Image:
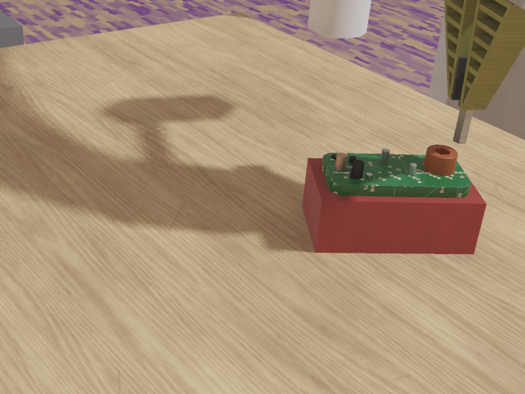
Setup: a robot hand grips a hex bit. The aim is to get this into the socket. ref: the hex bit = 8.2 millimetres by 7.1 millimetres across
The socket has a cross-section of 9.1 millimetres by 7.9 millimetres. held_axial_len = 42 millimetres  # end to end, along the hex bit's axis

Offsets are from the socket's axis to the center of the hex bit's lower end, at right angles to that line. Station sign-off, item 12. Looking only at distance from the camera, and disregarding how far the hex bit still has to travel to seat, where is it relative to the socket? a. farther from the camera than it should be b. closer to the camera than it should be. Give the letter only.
a
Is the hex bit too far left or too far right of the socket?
right
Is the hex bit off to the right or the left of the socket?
It's off to the right.
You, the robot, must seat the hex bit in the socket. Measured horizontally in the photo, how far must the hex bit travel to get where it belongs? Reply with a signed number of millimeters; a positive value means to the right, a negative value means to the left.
-7.7 mm
